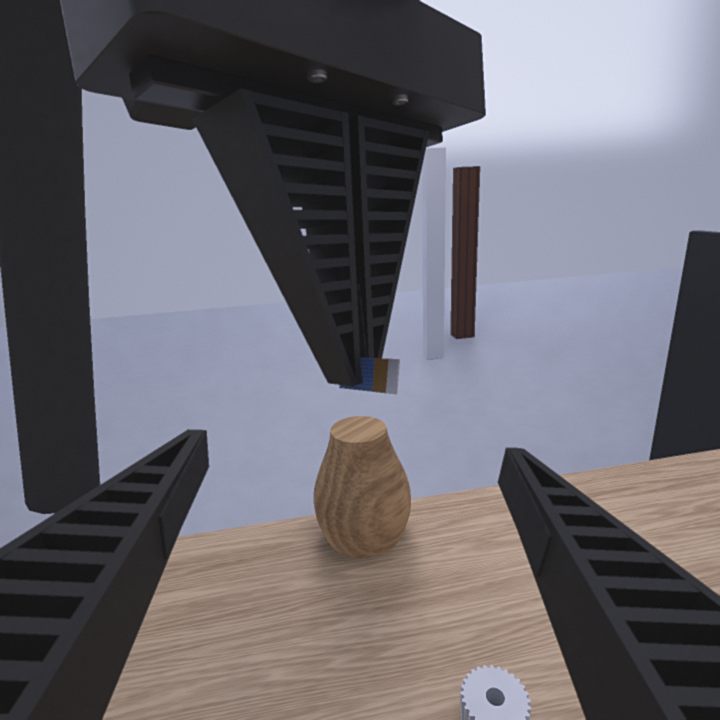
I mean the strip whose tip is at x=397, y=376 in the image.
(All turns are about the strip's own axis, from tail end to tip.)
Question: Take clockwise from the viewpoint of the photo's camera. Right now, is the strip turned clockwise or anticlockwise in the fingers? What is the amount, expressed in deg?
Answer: Clockwise, 17 degrees

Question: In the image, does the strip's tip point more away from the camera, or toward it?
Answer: Toward

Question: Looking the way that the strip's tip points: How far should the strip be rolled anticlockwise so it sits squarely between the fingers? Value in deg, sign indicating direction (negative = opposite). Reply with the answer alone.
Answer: -17

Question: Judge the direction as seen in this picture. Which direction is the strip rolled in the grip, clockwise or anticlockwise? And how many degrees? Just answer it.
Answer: Clockwise, 17 degrees
